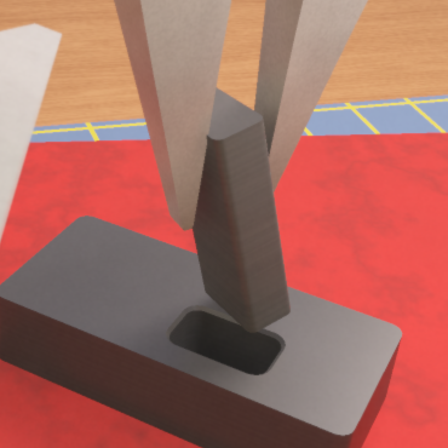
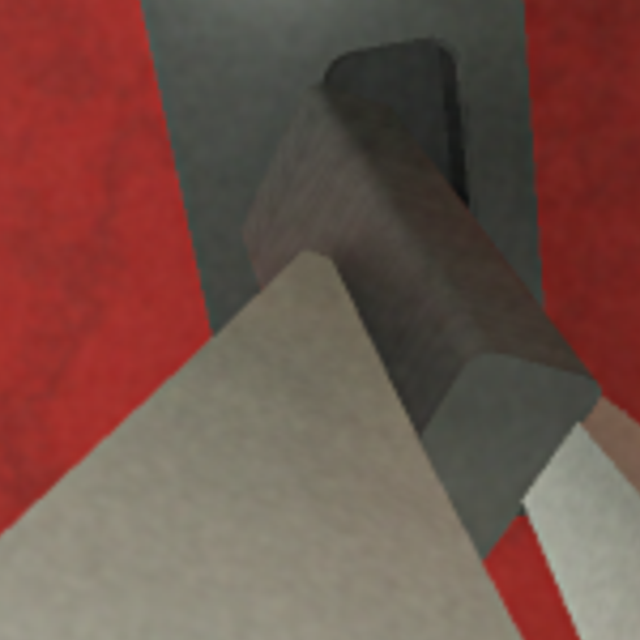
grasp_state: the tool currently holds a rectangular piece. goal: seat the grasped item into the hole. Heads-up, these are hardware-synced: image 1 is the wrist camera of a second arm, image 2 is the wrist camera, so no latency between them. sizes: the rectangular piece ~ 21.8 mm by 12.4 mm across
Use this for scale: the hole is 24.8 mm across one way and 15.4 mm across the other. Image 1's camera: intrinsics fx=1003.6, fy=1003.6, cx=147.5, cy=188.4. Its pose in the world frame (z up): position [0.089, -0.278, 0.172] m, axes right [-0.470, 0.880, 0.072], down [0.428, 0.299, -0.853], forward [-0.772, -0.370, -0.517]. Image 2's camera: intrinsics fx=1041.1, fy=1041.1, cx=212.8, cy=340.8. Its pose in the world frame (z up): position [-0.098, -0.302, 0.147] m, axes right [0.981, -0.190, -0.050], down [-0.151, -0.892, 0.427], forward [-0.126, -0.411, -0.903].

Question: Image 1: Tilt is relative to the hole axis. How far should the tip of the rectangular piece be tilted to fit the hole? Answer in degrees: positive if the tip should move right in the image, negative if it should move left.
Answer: -14°
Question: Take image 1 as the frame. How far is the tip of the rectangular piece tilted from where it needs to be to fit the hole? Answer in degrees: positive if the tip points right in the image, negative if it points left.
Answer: +14°
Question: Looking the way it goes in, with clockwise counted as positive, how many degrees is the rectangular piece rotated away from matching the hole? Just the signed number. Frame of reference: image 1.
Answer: +32
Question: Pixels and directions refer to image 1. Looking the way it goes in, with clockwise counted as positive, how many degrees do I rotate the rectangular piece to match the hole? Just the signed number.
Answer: -32
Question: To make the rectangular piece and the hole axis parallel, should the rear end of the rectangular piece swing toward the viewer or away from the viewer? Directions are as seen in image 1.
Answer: away
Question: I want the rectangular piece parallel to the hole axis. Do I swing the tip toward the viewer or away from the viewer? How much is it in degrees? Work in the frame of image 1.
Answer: toward, 5°
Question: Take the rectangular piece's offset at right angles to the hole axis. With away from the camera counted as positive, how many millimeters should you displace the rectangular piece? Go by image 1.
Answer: -10.0 mm
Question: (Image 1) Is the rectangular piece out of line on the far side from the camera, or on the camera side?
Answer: On the far side from the camera, 10.0 mm.
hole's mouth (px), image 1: (225, 338)
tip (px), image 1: (246, 299)
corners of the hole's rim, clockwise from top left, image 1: (192, 304), (286, 339), (261, 376), (164, 337)
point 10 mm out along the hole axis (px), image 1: (230, 305)
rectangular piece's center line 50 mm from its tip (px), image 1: (215, 124)
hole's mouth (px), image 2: (401, 152)
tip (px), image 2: (317, 176)
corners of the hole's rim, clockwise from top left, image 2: (324, 63), (454, 39), (473, 236), (352, 255)
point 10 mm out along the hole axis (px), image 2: (411, 175)
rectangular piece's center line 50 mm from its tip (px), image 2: (459, 446)
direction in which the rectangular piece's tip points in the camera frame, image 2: [-0.15, -0.57, 0.81]
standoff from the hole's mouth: 0.48 cm
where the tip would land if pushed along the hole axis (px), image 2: (315, 165)
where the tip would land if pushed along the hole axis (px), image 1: (244, 315)
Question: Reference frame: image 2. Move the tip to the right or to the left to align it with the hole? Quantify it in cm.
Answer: right, 1.05 cm
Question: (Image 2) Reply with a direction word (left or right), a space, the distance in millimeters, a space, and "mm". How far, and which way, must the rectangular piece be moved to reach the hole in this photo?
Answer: right 10.5 mm
